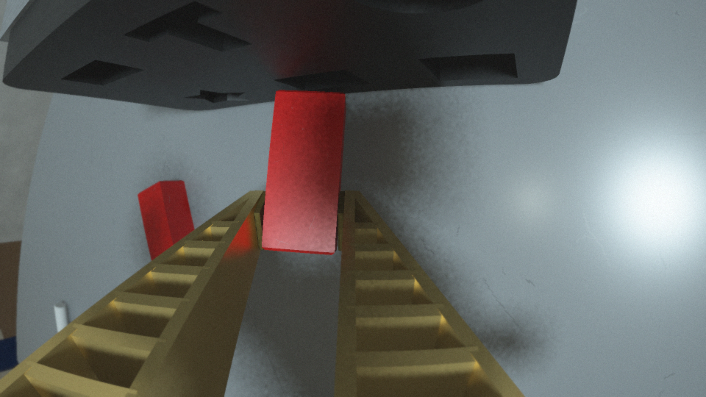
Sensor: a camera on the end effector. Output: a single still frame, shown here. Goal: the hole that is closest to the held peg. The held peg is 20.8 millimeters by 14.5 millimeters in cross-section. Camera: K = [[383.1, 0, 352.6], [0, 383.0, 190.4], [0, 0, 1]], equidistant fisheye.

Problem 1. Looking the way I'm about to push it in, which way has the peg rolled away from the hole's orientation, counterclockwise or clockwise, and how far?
Clockwise, 25.7°.
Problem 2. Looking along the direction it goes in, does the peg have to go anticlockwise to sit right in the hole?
Yes
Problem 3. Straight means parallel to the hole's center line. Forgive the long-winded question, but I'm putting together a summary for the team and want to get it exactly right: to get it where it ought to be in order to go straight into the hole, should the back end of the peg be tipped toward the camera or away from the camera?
Away
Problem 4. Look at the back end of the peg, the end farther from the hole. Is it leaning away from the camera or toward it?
Toward it
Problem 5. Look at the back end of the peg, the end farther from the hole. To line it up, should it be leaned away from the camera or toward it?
Away
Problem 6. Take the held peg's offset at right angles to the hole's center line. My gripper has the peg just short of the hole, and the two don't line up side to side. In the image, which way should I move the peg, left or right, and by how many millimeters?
Right, 2.8 mm
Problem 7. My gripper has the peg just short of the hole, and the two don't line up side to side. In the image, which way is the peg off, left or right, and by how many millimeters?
Left, 2.8 mm
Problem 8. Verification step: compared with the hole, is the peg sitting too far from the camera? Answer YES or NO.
YES
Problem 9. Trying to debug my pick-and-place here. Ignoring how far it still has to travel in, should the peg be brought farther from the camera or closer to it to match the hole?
Closer
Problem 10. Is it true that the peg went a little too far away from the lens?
Yes
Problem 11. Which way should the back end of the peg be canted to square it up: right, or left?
It should be canted right.
